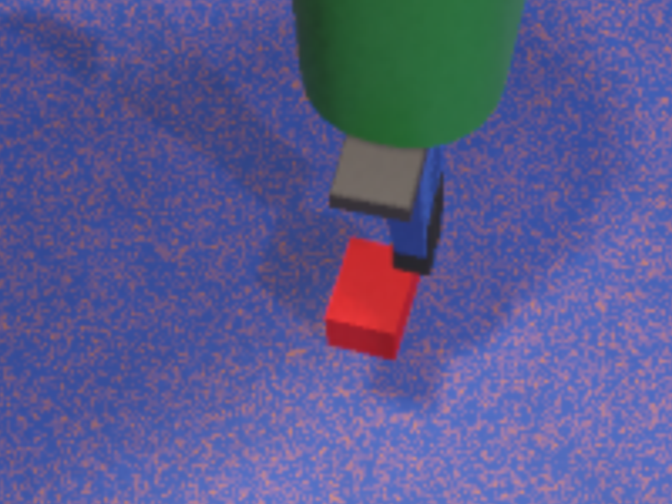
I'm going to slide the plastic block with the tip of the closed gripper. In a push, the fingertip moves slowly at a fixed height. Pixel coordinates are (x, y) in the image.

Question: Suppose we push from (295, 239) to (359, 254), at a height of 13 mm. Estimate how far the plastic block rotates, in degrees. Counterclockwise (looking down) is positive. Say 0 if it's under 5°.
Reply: -15
